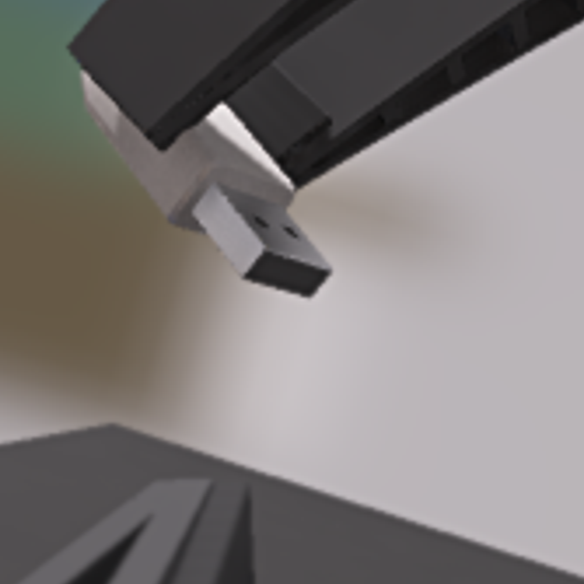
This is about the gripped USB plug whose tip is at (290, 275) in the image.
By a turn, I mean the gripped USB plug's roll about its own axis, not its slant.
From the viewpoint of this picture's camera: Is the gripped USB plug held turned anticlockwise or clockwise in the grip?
Anticlockwise
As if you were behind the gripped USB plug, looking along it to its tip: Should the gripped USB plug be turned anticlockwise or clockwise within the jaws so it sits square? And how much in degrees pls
Anticlockwise, 24 deg
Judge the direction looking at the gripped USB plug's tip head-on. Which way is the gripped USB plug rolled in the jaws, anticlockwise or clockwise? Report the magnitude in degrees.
Anticlockwise, 24 deg
